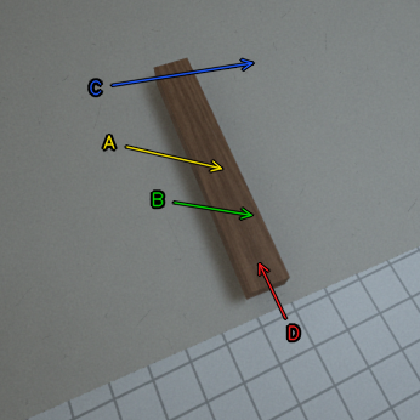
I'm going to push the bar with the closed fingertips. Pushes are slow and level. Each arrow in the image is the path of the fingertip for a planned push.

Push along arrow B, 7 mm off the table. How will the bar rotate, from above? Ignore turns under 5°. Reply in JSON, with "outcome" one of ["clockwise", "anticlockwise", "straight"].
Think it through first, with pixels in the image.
The push goes from (174, 202) to (251, 215).
In the image, it goes mostly right.
The center of mass is at (214, 167).
The push's line passes below the center of mass.
Pushing right, below the center of mass, turns it counterclockwise.
Answer: {"outcome": "anticlockwise"}
